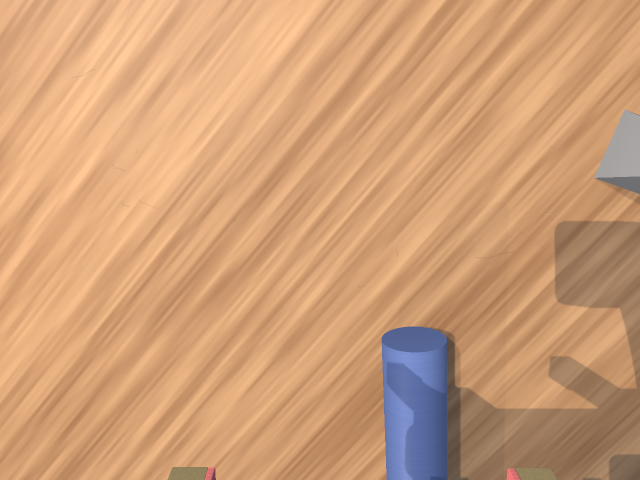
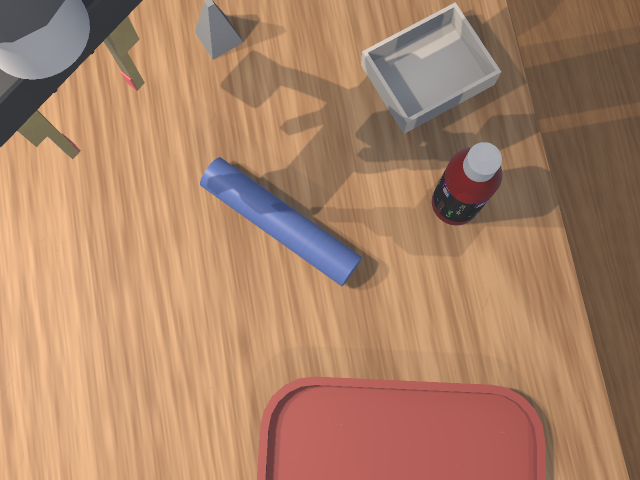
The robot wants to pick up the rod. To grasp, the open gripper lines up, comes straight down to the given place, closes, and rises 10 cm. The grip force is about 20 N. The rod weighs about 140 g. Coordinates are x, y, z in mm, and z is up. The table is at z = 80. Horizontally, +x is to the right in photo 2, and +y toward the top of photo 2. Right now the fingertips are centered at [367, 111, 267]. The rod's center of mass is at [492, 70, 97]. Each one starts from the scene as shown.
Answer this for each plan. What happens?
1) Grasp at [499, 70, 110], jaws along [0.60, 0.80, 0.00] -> It slips out of the fingers as they lift.
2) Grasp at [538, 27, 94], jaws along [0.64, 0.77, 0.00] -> It's held firmly, and lifts cleanly.
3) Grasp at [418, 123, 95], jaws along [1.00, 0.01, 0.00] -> A finger hits the rod on the way in.
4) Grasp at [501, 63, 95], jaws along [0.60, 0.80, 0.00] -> It's held firmly, and lifts cleanly.
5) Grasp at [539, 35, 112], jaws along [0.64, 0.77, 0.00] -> It slips out of the fingers as they lift.
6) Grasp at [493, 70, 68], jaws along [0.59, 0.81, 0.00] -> A finger hits the table on the way in.
